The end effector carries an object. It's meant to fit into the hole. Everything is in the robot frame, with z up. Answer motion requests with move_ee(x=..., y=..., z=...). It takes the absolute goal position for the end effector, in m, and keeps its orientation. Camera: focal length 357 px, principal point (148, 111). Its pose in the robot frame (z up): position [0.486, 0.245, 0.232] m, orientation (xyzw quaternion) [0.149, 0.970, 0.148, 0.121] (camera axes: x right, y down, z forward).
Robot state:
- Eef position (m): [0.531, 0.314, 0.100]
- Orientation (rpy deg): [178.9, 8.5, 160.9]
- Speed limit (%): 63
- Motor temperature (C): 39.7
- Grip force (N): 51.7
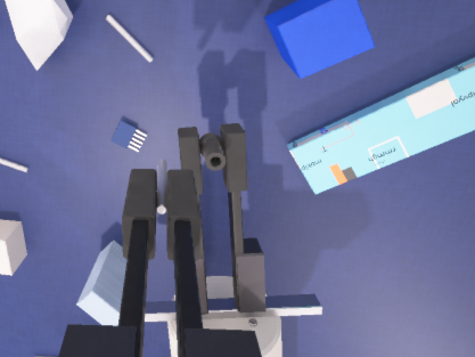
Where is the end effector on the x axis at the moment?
0.531 m

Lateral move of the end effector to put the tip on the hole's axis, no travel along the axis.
move_ee(x=0.506, y=0.323, z=0.096)
